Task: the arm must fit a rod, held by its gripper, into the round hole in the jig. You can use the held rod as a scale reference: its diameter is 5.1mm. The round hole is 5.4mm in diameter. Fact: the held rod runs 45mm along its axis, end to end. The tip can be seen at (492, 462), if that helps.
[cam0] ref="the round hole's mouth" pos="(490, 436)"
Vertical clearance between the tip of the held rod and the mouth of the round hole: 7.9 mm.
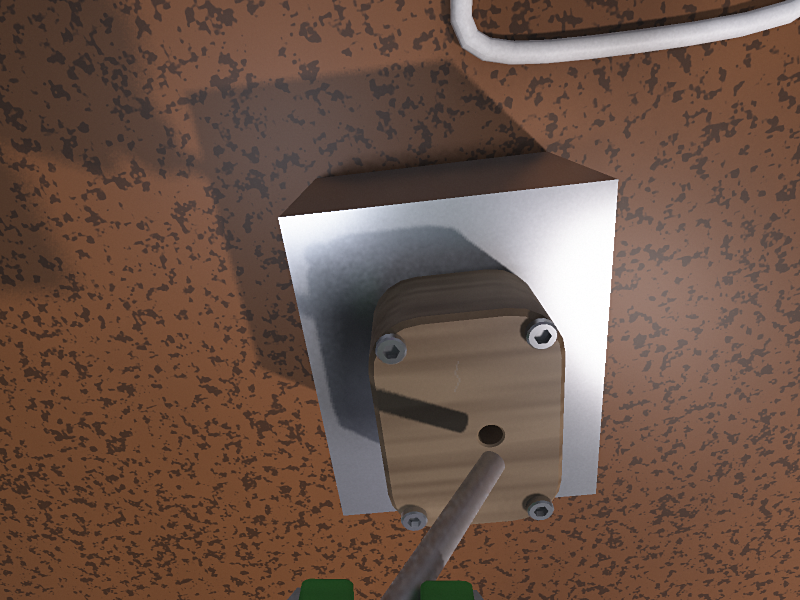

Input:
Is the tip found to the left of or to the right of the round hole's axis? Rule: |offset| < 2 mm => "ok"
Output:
ok
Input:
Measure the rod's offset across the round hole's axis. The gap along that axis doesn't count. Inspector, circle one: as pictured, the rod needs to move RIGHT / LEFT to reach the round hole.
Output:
Right
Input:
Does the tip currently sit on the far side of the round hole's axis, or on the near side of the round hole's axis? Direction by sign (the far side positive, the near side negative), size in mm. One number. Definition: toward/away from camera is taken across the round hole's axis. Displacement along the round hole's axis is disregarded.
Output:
-0.3
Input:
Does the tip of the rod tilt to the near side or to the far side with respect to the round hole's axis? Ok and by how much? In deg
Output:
far side, 10°
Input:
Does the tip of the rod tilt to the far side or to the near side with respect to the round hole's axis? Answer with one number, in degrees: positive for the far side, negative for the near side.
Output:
10
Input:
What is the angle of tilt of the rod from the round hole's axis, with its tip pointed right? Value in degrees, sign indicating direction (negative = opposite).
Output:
32
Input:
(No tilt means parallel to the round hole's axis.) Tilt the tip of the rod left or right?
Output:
Left
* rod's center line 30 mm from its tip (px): (416, 578)
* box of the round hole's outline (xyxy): [478, 426, 503, 445]
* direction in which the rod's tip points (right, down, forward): [0.54, -0.33, 0.77]
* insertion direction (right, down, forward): [0.00, -0.40, 0.92]
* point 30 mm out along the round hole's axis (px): (524, 560)
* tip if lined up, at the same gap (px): (497, 462)
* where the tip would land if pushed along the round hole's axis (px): (486, 436)
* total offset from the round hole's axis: 1.0 mm
